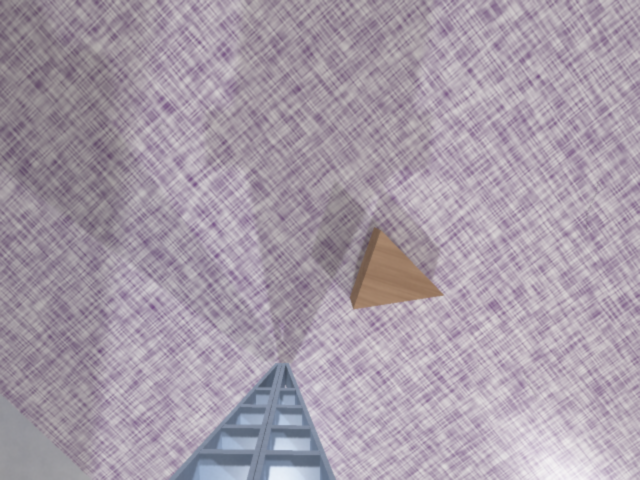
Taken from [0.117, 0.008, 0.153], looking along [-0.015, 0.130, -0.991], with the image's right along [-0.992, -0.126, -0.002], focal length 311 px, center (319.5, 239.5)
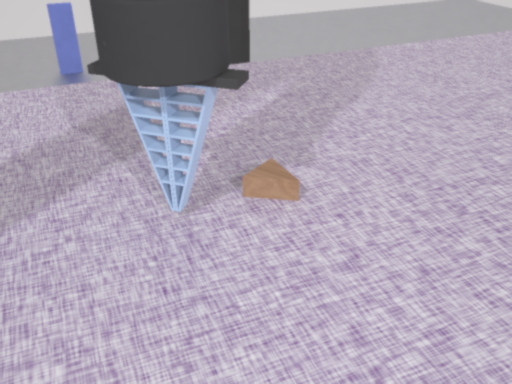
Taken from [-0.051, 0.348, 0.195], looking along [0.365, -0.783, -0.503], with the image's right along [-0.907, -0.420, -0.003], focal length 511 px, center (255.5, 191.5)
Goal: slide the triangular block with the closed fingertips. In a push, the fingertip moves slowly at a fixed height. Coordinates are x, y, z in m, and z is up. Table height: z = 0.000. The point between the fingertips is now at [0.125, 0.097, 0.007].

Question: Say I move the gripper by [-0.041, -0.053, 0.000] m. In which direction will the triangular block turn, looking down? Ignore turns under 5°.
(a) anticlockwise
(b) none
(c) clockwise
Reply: c
